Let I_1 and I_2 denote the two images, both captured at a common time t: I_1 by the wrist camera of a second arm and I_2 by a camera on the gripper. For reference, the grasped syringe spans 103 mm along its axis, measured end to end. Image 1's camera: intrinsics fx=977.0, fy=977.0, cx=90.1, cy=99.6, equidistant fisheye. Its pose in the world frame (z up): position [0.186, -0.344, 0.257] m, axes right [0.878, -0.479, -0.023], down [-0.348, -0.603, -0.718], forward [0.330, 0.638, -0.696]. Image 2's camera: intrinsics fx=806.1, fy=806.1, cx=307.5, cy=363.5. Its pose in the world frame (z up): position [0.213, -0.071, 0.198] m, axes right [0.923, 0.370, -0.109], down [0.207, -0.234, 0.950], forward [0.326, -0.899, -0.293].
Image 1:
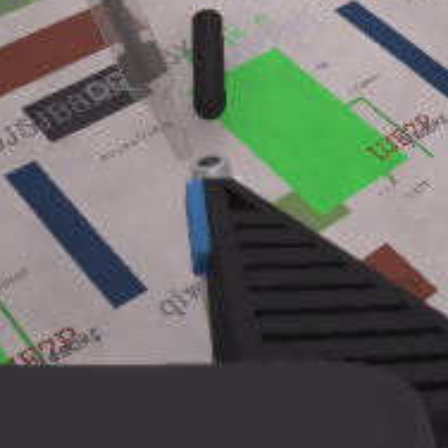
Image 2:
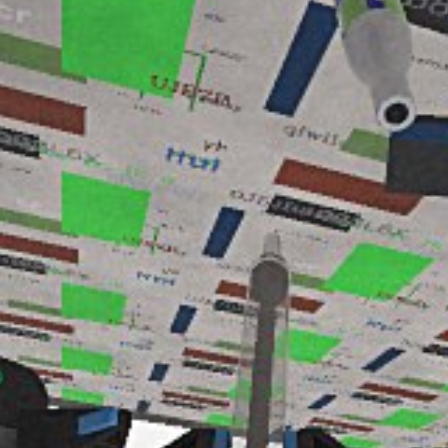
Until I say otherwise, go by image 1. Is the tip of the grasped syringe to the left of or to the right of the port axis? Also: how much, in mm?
4.7 mm left
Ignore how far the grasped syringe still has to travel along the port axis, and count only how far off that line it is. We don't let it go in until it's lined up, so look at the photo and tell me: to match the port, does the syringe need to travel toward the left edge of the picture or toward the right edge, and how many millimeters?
Toward the right edge, 4.7 mm
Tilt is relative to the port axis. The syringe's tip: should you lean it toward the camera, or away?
away
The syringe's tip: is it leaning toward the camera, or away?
toward
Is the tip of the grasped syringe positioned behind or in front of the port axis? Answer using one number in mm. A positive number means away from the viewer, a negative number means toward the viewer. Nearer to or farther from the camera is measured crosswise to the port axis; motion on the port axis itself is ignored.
-36.4
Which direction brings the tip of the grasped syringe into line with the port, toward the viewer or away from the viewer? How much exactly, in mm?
36.4 mm away
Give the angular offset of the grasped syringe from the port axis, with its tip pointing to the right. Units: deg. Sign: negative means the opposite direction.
+12
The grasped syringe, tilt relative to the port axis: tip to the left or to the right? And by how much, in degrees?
12° right
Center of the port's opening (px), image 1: [208, 161]
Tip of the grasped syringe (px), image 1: [185, 156]
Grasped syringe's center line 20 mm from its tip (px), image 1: [143, 66]
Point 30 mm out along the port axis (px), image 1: [183, 44]
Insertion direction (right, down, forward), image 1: [0.24, 0.91, 0.33]
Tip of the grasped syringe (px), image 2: [272, 239]
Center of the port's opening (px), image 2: [396, 113]
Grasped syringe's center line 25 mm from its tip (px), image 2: [268, 294]
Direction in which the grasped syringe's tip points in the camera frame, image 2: [0.00, -0.58, 0.81]
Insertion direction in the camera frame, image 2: [-0.07, -0.74, 0.67]
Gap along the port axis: 18.8 mm
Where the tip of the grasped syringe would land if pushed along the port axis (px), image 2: [269, 191]
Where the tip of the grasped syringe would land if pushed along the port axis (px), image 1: [203, 237]
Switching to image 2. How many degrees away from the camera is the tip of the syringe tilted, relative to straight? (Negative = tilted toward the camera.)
13°
